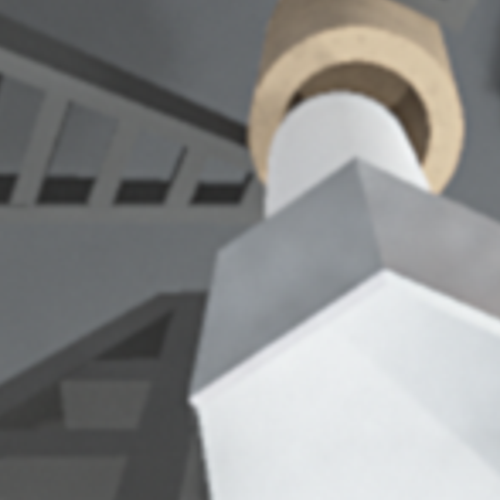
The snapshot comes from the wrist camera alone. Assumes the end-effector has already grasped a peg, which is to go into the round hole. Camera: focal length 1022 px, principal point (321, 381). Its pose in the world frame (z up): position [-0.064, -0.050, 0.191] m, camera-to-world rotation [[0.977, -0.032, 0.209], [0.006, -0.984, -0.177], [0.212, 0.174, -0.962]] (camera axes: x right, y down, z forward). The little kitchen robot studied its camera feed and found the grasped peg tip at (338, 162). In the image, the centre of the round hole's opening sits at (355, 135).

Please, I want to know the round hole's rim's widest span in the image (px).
152
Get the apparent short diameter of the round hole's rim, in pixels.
144
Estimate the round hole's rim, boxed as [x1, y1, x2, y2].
[279, 60, 431, 205]
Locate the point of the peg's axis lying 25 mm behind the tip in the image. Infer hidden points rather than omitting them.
(349, 224)
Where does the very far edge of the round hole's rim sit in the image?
(356, 205)
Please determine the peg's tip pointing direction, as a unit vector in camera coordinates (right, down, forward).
[-0.03, -0.43, 0.90]
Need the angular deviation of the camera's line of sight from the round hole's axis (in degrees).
22
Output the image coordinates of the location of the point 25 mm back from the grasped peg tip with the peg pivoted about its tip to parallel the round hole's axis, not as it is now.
(338, 266)
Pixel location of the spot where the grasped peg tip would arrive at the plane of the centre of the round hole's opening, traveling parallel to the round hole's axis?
(338, 153)
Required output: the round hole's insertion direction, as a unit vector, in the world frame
[0.20, 0.42, -0.88]
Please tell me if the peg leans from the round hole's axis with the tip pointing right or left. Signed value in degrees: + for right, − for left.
-3
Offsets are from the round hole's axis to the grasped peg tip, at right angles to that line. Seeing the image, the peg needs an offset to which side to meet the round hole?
The right
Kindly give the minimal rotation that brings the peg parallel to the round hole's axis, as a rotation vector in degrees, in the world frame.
[10, -2, 1]
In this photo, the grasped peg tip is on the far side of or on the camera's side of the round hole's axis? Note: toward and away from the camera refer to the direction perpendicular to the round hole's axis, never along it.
Far side
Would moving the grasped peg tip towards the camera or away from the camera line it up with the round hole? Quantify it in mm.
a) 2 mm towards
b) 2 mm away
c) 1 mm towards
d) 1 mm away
a
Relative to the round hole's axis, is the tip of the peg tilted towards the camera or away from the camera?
Away
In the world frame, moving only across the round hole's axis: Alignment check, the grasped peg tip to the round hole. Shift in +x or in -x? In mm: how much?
2 mm +x
